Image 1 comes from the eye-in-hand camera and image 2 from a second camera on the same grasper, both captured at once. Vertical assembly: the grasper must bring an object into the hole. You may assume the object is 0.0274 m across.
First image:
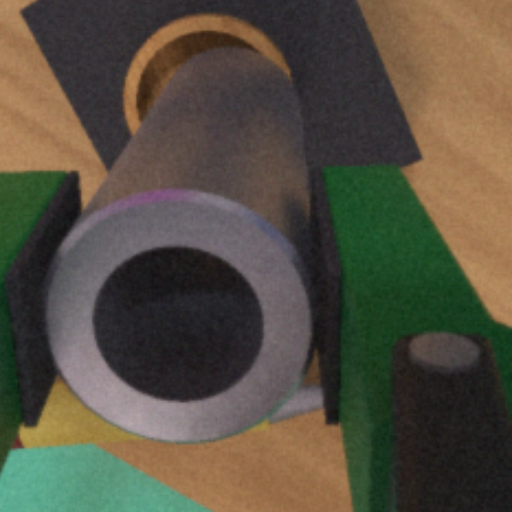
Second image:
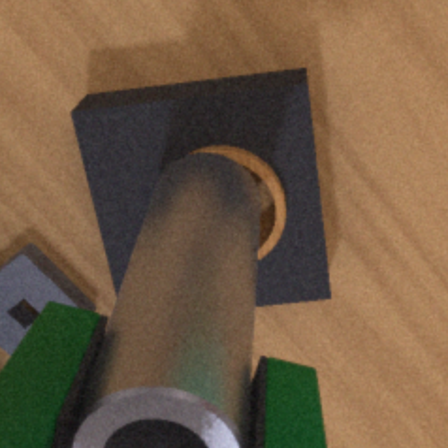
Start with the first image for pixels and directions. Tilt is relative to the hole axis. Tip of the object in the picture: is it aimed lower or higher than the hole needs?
lower
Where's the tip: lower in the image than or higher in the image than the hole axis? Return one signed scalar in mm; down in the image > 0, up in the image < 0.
2
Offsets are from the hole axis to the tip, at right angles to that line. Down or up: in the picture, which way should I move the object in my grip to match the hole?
up
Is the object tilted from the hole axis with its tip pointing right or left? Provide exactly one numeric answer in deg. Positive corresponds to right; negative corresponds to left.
1
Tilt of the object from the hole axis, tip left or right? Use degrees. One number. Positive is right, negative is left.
1
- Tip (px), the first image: (230, 117)
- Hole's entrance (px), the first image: (208, 103)
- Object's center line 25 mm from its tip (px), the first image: (222, 148)
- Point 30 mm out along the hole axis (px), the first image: (199, 148)
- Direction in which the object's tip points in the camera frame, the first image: [0.05, -0.31, 0.95]
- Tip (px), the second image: (207, 202)
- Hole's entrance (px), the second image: (221, 212)
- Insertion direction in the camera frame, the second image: [0.00, -0.45, 0.89]
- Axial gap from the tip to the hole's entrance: 2 mm
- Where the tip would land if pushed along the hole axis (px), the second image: (208, 200)
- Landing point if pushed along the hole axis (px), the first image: (230, 114)
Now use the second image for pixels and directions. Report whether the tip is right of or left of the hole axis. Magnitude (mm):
Left, 4 mm
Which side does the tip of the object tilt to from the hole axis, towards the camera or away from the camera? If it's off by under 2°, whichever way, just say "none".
Towards
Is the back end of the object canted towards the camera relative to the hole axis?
No
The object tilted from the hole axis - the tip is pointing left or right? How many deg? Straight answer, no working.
Left, 1°
